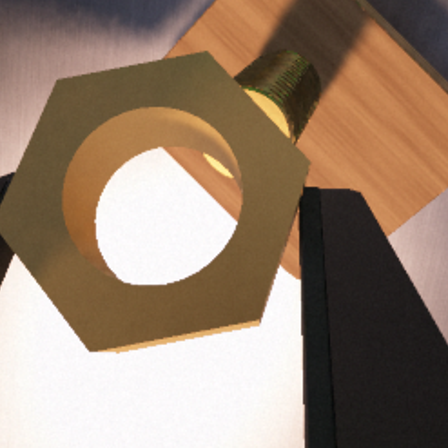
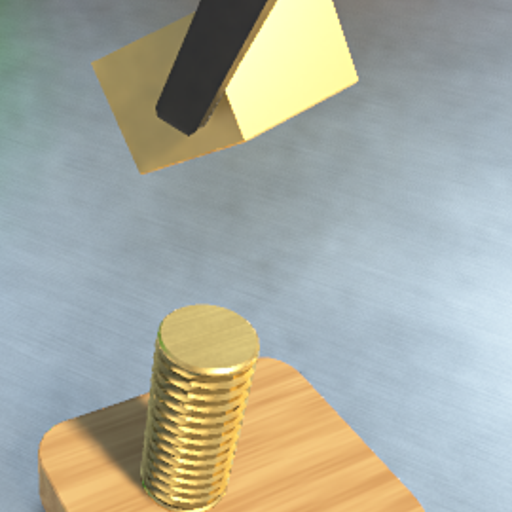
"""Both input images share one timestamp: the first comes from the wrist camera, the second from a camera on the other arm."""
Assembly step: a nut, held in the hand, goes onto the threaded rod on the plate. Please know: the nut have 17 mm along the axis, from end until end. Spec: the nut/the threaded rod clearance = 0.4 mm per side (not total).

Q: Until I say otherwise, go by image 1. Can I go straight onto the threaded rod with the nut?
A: Not yet. Swing the nut's back end 9° left and 33° down in the image, pivoting on its leading end. Then guide it straight on.
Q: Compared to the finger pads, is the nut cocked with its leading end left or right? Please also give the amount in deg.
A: 0°
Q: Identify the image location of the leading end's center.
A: (170, 219)
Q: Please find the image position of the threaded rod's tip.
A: (242, 135)
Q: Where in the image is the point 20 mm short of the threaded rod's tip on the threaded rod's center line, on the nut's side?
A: (215, 167)
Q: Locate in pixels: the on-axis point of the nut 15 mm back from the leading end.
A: (154, 196)
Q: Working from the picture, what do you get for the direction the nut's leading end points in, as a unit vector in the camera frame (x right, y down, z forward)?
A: [0.05, 0.30, 0.95]
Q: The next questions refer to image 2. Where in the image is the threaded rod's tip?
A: (208, 335)
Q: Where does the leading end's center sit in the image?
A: (244, 120)
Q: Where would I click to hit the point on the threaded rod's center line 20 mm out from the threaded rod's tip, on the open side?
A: (223, 248)
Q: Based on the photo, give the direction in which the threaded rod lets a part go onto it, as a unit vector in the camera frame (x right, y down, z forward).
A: [-0.05, 0.74, 0.67]
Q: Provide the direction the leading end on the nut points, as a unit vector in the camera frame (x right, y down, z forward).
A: [0.42, 0.85, 0.31]
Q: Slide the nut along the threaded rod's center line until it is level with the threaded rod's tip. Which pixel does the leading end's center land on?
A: (207, 335)
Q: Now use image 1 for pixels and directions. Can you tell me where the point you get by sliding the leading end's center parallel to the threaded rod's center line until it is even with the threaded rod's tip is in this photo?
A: (242, 134)
